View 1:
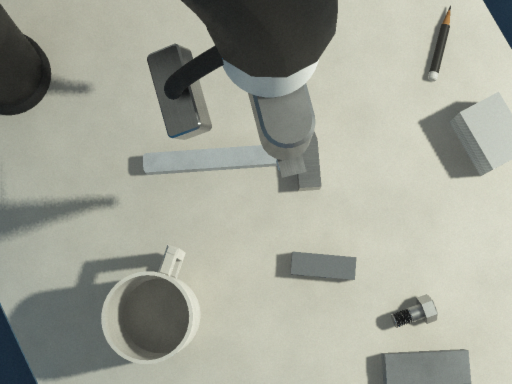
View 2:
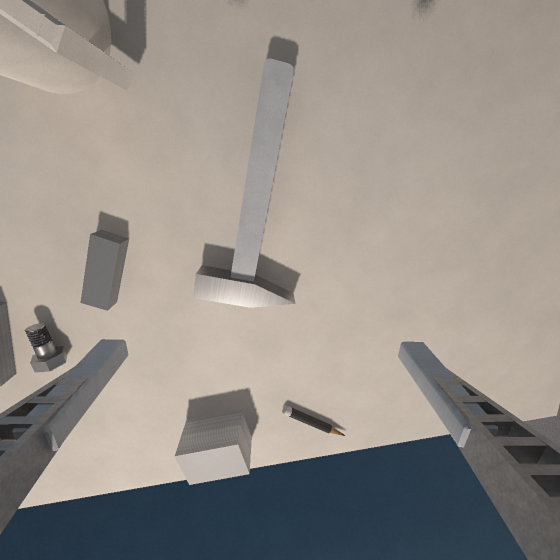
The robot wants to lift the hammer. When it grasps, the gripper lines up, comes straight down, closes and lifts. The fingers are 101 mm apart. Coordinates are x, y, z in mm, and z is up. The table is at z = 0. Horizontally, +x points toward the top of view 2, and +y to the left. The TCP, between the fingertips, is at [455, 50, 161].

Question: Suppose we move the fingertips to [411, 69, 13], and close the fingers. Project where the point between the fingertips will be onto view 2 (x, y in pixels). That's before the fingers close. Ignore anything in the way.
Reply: [248, 291]

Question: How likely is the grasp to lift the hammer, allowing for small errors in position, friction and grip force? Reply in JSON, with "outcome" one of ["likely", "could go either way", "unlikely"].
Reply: {"outcome": "likely"}
